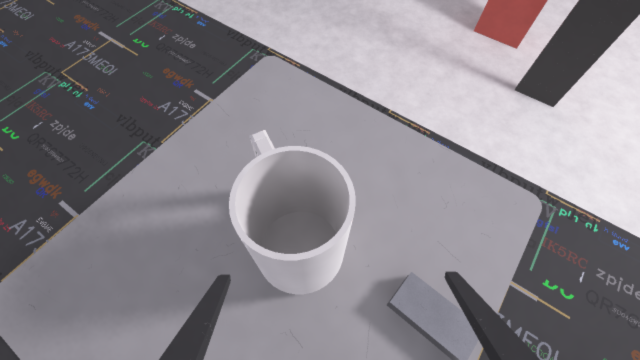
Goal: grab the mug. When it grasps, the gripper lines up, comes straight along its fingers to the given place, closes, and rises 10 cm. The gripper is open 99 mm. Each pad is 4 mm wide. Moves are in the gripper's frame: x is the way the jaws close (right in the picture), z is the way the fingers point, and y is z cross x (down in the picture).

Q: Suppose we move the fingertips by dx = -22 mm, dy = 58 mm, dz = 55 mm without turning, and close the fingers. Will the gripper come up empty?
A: Yes.
